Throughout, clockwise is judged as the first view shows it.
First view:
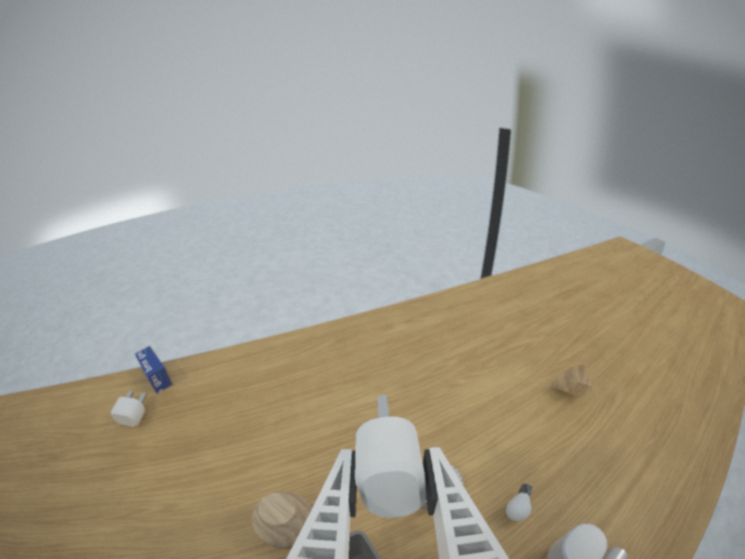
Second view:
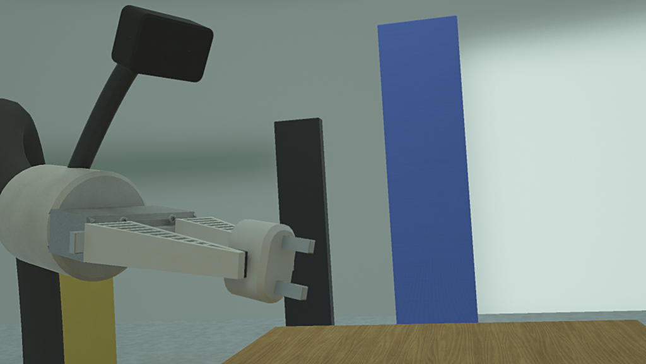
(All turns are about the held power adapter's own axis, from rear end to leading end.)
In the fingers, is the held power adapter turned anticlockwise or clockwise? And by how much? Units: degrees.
Anticlockwise, 9.1°
